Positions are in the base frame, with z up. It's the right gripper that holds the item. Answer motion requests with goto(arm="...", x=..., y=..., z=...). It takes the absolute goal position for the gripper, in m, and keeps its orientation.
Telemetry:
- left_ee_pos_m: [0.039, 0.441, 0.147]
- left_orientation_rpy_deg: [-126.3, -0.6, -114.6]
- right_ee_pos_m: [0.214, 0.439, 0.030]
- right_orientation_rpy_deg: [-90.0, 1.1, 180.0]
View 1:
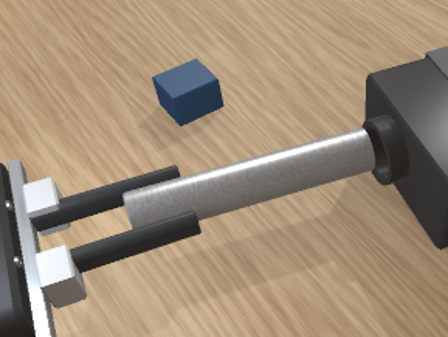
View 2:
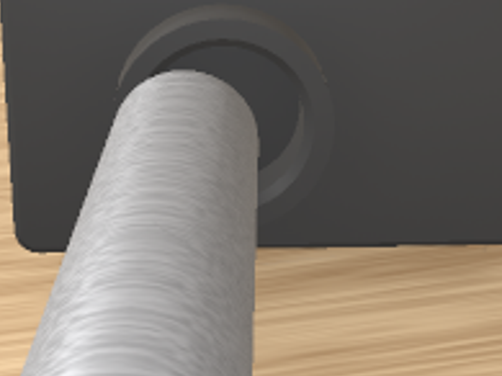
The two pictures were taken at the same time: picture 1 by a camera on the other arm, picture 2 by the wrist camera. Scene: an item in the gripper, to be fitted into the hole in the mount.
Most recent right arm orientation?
[-90.0, 1.1, 180.0]
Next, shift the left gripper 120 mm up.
goto(arm="left", x=0.039, y=0.441, z=0.267)
